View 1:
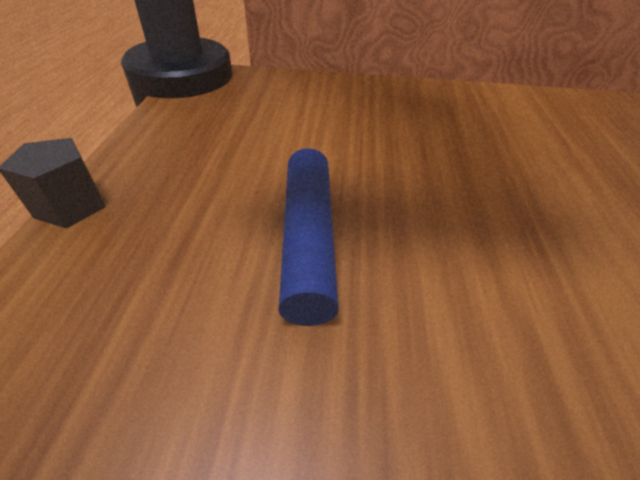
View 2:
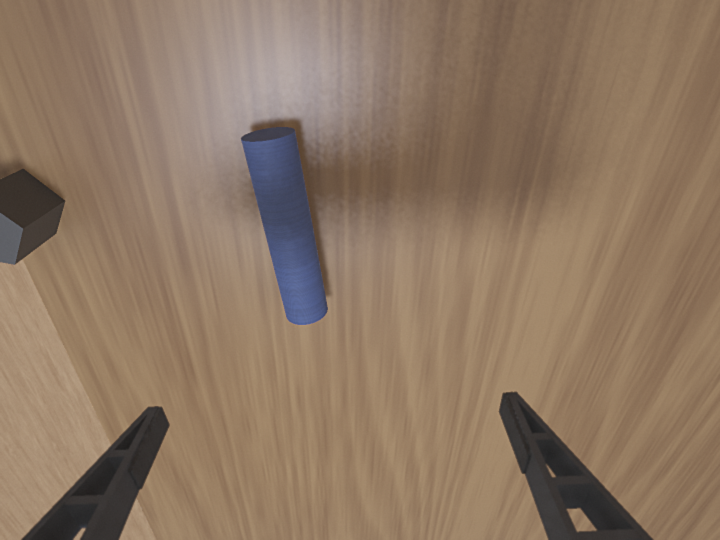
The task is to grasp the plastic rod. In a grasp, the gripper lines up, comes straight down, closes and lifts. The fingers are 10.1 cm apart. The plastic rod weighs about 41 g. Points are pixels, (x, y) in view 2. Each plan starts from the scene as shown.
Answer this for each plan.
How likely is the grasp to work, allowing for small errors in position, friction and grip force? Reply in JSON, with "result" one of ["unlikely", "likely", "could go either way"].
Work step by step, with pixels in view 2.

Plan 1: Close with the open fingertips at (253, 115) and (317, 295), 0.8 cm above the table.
Way in: a finger hits the plastic rod at (309, 313).
Answer: {"result": "unlikely"}

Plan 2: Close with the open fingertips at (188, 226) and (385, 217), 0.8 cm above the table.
Way in: clear.
The fingers overlap it by 1.7 cm from their tips.
Width at the pads: 2.4 cm
Once gripped, the pads press on it head-on.
Weight: about 41 g
Center of mass: (289, 233), 0.5 cm horizontally from the middle of where it's gripped
The pads can hold that.
Answer: {"result": "likely"}

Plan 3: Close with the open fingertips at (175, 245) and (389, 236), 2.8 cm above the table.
Way in: clear.
Between the pads: nothing. They close 0.4 cm short of it.
Answer: {"result": "unlikely"}

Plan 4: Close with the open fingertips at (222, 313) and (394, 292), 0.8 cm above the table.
Way in: clear.
The fingers overlap it by 1.6 cm from their tips.
Width at the pads: 2.3 cm
Once gripped, the pads press on it head-on.
Weight: about 41 g
Center of mass: (289, 233), 4.8 cm horizontally from the middle of where it's gripped
The pads can hold that.
Answer: {"result": "likely"}

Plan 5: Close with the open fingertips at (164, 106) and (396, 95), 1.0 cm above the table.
Way in: clear.
Between the pads: nothing. They close 0.8 cm to the side of it.
Answer: {"result": "unlikely"}
